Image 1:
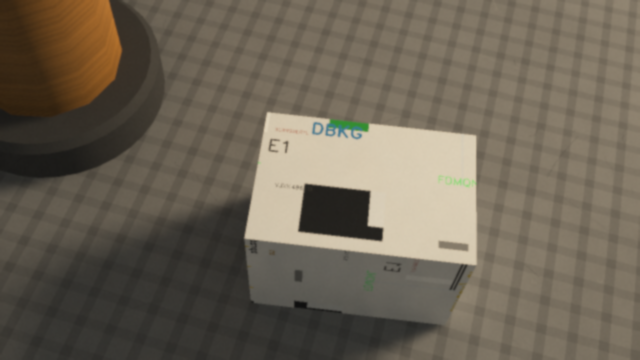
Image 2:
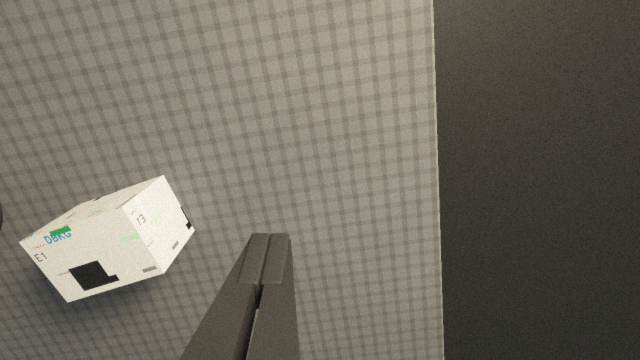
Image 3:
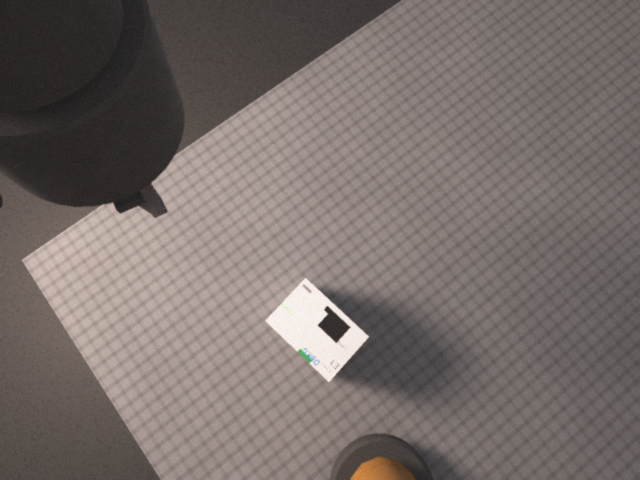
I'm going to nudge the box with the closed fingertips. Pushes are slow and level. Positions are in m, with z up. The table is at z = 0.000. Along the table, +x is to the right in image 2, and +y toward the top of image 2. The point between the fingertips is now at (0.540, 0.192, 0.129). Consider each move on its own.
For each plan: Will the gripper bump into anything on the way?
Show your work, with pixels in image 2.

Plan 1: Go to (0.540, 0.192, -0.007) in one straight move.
Path of the gripper's tip: (271, 244) to (299, 139)
Height above the table: 0.129 m to -0.007 m
After 0.130 m, a finger hits the table at (297, 147).
Answer: Yes.

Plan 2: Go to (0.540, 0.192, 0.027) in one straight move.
Path of the gripper's tip: (271, 244) to (295, 153)
Height above the table: 0.129 m to 0.027 m
Nothing is in the way.
Answer: No.
